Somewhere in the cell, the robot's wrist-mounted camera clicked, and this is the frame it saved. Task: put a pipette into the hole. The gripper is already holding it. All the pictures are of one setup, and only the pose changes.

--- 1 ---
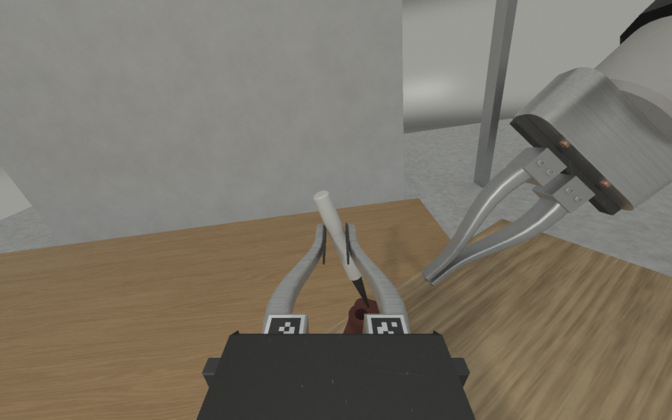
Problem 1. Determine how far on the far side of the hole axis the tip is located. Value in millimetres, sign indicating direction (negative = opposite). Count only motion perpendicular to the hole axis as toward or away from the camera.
+1
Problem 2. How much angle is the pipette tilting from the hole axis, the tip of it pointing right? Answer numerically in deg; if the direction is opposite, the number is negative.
+20
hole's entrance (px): (361, 314)

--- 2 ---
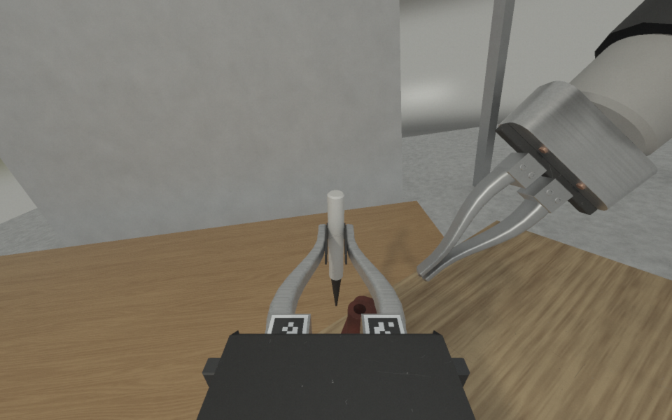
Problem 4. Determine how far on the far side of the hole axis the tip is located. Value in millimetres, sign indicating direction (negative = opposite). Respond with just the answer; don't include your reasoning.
-7
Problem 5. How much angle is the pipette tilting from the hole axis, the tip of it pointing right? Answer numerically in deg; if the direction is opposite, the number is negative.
0
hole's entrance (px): (359, 309)

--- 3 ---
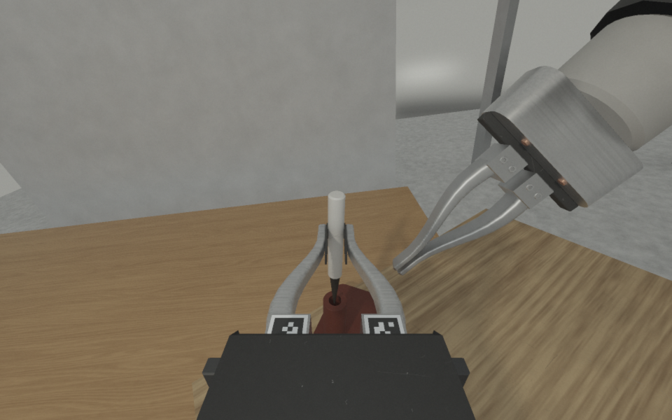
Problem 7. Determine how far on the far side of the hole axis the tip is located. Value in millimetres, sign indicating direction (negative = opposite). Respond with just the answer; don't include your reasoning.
-4
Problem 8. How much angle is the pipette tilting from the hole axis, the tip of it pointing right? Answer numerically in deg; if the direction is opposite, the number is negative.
0
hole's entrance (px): (335, 300)

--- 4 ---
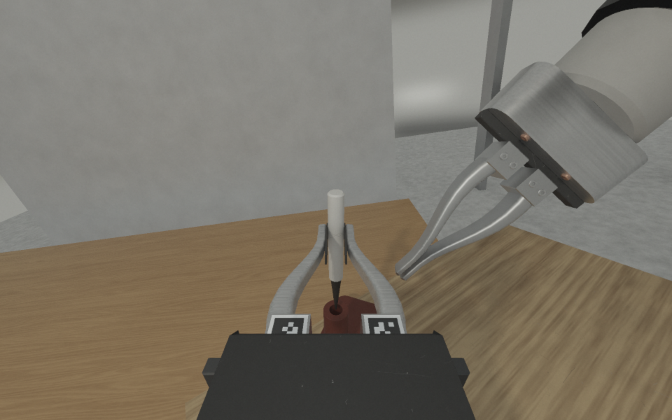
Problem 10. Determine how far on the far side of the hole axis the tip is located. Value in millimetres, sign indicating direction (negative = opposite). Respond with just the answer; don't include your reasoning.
0
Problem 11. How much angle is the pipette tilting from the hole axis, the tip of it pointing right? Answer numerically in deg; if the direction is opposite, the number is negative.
0
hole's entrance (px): (335, 309)

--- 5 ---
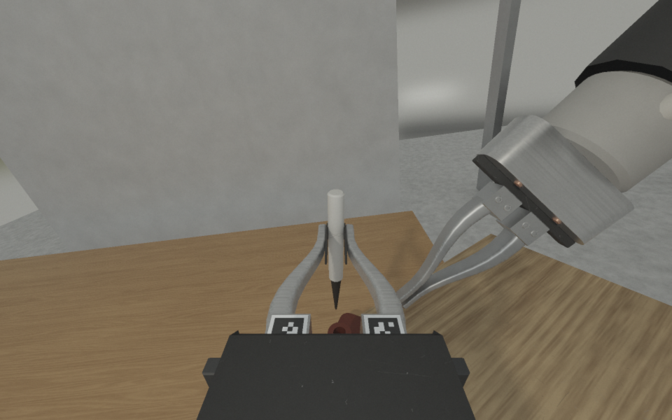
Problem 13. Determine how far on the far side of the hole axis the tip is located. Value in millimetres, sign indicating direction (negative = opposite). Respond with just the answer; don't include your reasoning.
+2
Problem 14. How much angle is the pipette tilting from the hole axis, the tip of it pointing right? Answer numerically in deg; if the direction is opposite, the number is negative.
0
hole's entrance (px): (339, 332)

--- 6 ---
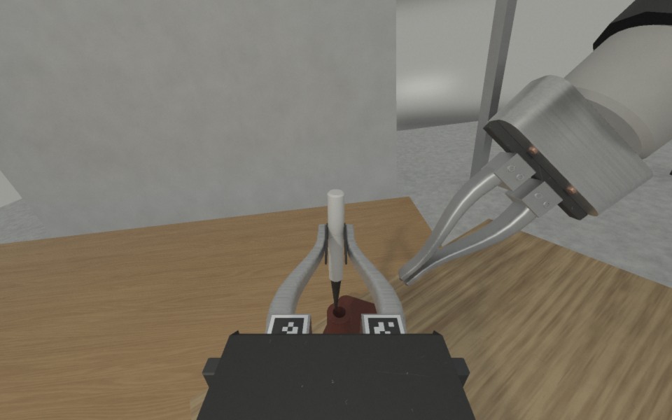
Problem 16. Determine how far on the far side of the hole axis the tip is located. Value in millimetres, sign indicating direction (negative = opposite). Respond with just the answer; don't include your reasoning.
-1
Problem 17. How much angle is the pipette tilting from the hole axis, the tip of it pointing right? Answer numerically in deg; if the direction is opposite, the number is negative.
+1
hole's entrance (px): (339, 312)

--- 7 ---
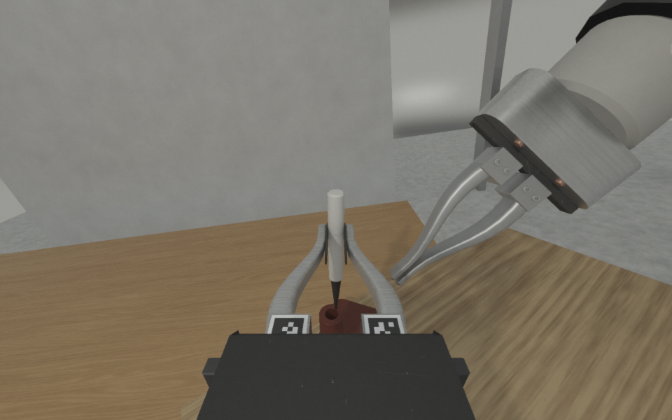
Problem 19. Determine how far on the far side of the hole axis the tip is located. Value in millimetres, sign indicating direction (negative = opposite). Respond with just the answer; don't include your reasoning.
+2
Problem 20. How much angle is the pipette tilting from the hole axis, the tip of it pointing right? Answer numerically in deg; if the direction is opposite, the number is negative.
0
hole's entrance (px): (331, 313)

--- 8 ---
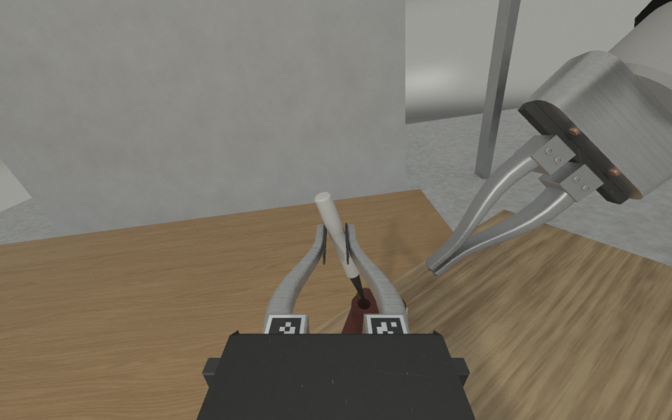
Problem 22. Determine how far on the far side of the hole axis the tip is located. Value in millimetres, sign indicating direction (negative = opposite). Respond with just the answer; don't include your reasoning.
+2
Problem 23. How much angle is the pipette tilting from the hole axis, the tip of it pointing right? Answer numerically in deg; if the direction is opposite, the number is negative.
+17
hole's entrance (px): (363, 303)
